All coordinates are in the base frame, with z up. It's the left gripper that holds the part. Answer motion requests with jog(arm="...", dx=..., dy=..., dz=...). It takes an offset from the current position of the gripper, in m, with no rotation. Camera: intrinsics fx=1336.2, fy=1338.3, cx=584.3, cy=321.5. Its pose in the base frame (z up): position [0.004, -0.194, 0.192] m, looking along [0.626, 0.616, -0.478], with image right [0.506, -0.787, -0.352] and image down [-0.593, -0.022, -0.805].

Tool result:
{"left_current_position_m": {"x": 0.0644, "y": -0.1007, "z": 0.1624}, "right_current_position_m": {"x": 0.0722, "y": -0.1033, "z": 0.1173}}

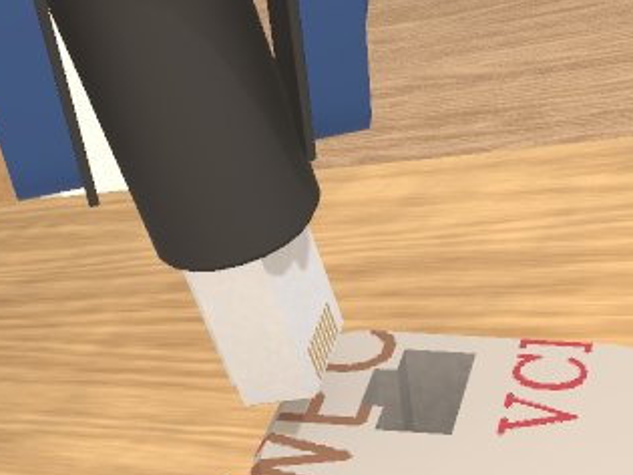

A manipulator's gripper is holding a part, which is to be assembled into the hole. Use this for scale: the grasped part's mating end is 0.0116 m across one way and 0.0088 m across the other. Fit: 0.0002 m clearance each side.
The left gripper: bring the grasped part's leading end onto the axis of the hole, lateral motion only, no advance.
jog(arm="left", dx=0.0062, dy=-0.0091, dz=-0.0039)
